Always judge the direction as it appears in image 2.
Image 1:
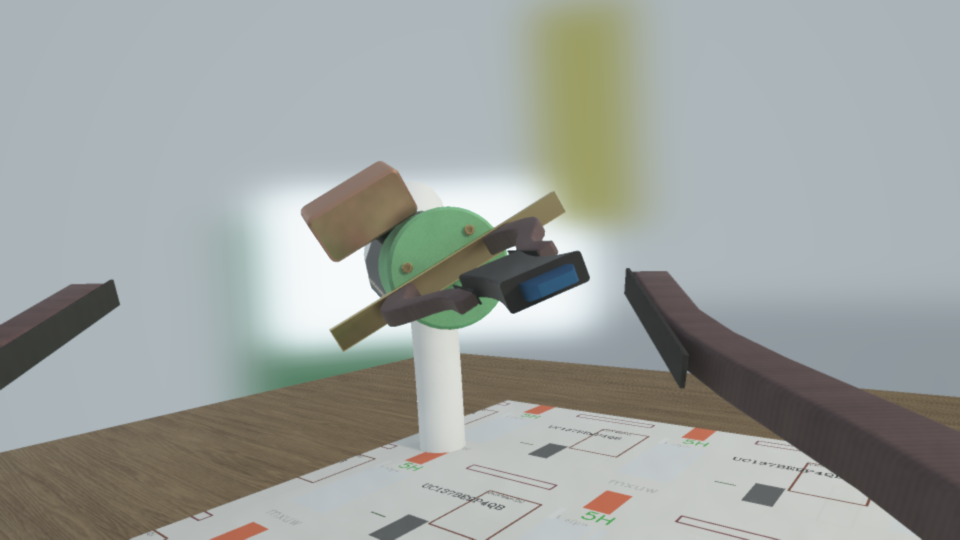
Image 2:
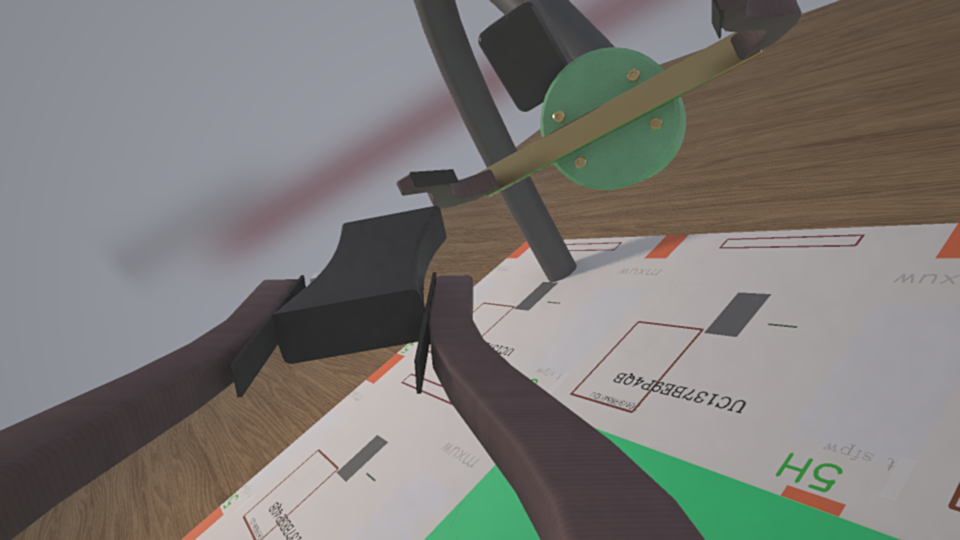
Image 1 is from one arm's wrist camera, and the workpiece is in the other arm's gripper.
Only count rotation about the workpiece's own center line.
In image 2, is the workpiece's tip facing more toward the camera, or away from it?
Away

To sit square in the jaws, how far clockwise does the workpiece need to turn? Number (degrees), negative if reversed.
10

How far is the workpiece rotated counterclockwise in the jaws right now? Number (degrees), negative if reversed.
10
